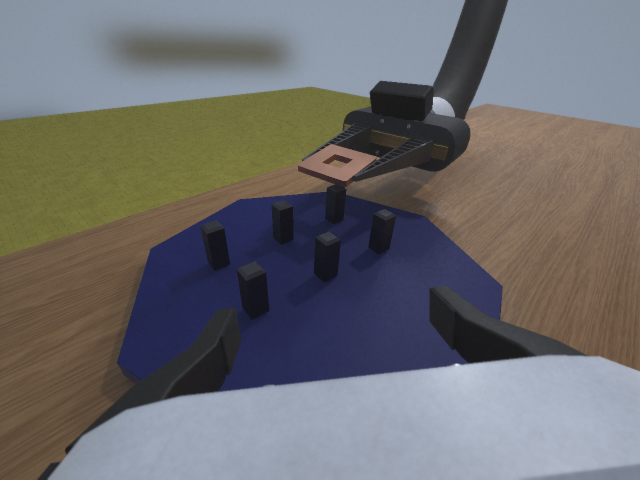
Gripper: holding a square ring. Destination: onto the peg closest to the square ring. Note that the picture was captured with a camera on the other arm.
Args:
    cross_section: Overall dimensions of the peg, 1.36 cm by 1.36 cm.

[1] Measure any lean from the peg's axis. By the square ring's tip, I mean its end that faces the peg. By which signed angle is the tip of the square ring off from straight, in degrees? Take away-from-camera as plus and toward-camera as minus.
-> +7.0°
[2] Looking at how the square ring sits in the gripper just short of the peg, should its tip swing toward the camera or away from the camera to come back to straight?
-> Its tip should swing 7.0° toward the camera.
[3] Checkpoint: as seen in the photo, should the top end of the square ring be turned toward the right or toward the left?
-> right
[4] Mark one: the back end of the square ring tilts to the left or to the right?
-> left
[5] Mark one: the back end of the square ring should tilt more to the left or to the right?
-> right
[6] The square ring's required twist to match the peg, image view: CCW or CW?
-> CW
